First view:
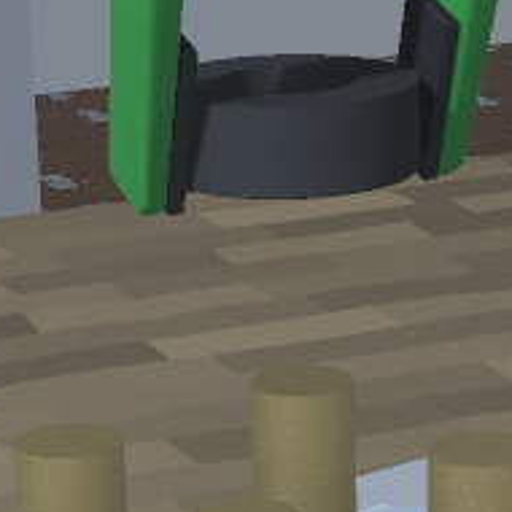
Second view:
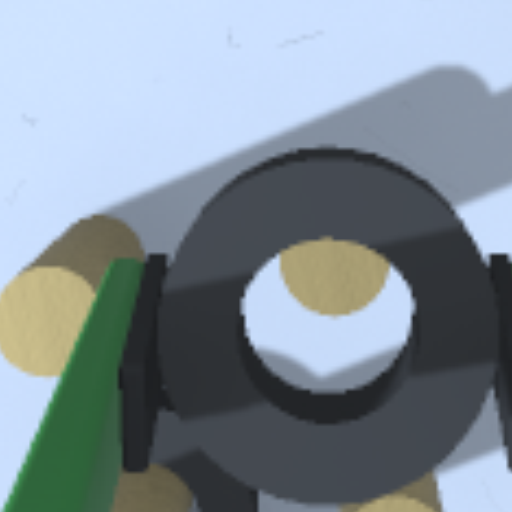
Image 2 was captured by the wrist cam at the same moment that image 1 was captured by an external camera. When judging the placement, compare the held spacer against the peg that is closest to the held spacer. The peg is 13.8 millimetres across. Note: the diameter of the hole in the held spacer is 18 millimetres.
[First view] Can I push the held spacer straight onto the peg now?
Yes. It's lined up and straight, so guide it straight on.
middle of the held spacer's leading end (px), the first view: x=289, y=168
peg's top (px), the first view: x=302, y=380
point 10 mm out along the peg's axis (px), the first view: x=300, y=308
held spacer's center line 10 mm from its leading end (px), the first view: x=287, y=92
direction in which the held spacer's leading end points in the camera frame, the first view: [0.02, 0.95, 0.32]
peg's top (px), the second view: x=334, y=261
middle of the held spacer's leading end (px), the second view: x=328, y=306
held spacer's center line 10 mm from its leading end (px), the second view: x=328, y=327
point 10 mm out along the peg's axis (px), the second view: x=335, y=276
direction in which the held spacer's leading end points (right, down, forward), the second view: [0.00, 0.04, 1.00]
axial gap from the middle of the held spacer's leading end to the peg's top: 28.8 mm
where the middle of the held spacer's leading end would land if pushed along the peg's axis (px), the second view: x=328, y=258
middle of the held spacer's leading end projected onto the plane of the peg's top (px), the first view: x=295, y=381
